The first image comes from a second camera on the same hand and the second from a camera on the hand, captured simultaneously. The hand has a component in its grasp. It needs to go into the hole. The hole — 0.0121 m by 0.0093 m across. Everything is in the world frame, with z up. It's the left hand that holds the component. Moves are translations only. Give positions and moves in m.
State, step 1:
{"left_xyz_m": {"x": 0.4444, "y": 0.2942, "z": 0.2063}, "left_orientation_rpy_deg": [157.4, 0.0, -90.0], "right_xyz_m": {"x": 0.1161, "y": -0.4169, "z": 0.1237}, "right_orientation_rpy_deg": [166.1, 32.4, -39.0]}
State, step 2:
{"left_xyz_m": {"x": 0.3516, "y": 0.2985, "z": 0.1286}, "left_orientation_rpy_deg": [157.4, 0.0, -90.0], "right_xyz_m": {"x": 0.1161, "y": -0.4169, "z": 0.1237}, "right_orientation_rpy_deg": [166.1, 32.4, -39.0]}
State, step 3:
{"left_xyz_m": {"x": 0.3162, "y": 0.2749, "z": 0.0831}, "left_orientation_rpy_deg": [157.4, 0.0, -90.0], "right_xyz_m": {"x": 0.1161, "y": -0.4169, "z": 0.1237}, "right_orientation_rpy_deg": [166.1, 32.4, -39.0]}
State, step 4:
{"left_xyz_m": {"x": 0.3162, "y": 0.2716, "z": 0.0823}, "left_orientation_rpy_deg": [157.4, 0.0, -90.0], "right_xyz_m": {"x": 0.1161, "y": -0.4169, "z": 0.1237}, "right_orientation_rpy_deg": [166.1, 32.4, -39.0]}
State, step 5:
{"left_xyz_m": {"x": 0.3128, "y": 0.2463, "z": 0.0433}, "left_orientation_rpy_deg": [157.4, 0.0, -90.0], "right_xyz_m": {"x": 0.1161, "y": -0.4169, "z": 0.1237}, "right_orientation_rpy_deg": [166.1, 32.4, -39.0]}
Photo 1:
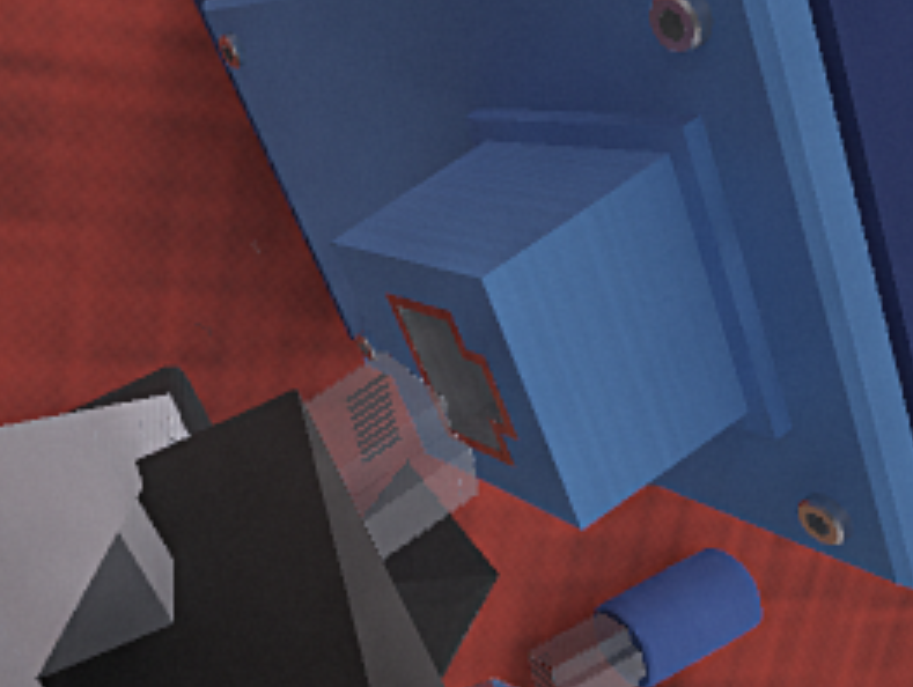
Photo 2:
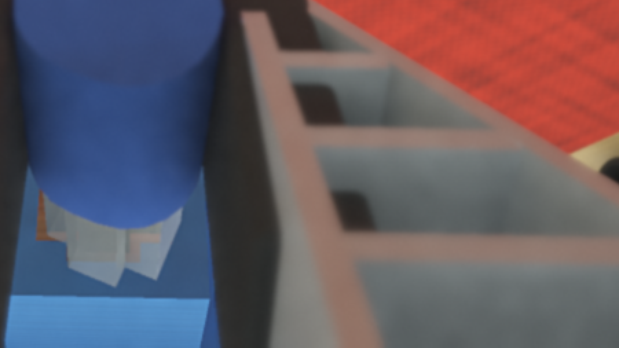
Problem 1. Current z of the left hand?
0.0433
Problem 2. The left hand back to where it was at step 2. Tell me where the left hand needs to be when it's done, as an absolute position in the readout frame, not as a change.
{"x": 0.3516, "y": 0.2985, "z": 0.1286}
